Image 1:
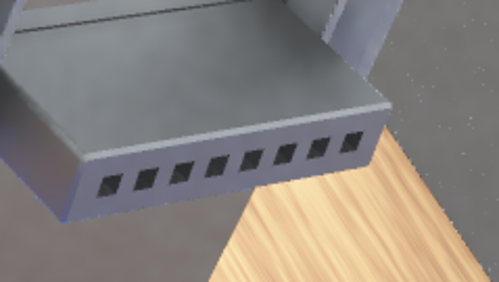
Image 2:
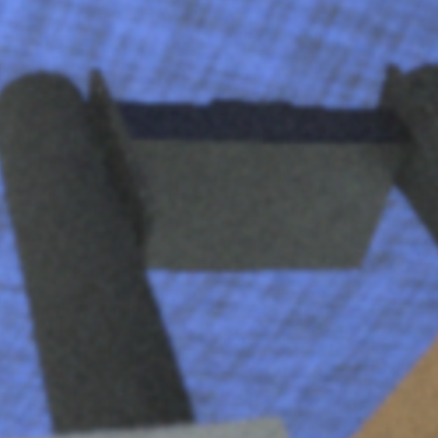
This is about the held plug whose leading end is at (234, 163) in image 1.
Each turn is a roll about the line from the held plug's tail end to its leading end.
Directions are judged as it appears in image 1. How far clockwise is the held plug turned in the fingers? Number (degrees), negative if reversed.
-6

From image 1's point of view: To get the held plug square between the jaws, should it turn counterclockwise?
No
